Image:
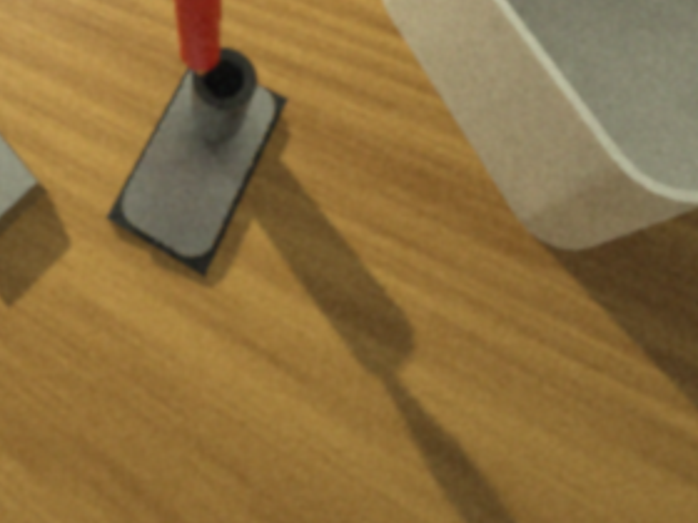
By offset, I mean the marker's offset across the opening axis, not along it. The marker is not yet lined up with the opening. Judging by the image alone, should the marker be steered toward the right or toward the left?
Toward the right

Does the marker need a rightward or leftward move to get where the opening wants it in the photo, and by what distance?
Rightward, 7 mm

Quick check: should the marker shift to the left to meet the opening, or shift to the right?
It should shift to the right.

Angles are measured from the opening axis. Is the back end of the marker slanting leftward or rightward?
It slants leftward.

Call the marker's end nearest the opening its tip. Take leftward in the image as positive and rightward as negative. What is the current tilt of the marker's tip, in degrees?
-2°

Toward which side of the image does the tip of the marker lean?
Right
